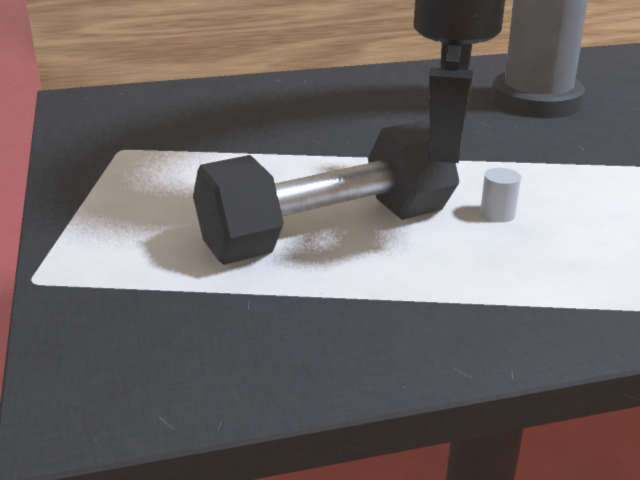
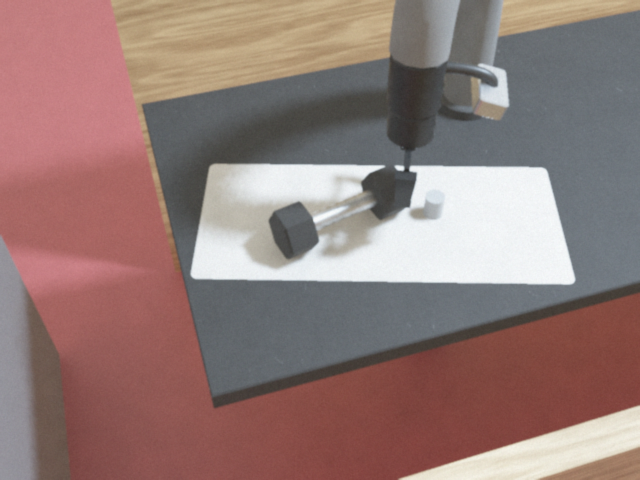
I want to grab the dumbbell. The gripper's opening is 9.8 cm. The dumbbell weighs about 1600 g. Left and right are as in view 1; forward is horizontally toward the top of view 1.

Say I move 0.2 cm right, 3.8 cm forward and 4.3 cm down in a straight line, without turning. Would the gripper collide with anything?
Yes.
